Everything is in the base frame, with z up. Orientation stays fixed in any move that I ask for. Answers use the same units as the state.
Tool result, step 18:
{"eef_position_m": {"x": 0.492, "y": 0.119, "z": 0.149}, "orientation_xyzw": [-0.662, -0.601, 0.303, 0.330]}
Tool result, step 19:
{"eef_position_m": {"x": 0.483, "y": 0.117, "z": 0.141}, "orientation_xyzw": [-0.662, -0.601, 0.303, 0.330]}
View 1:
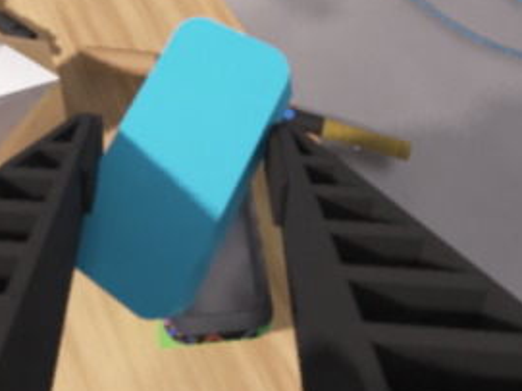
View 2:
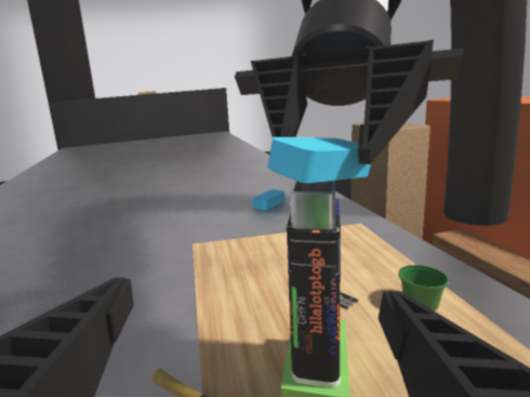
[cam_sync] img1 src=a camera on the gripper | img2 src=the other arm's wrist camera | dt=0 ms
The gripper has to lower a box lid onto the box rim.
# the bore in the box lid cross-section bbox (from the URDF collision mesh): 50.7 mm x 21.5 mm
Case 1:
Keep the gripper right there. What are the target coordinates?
{"x": 0.483, "y": 0.117, "z": 0.141}
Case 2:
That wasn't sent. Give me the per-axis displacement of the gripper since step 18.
{"x": -0.009, "y": -0.002, "z": -0.008}
